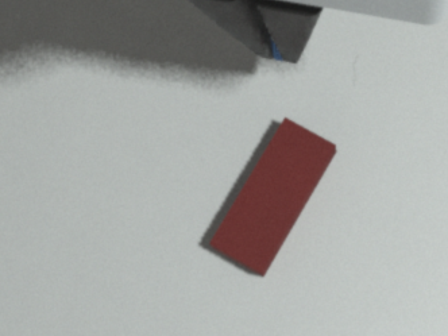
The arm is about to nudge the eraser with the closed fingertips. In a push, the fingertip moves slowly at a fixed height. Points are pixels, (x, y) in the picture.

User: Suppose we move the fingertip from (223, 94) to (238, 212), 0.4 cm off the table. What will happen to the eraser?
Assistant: It slides, and turns counterclockwise by about 20° (seen from above).
